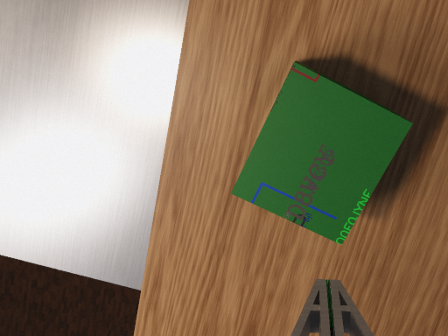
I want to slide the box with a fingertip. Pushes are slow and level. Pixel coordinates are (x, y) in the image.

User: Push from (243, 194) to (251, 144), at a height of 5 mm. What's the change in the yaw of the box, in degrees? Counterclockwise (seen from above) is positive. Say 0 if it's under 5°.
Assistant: -21

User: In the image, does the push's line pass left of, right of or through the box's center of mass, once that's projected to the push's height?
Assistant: Left of it

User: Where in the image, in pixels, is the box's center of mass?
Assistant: (318, 148)

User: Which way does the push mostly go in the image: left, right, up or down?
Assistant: up
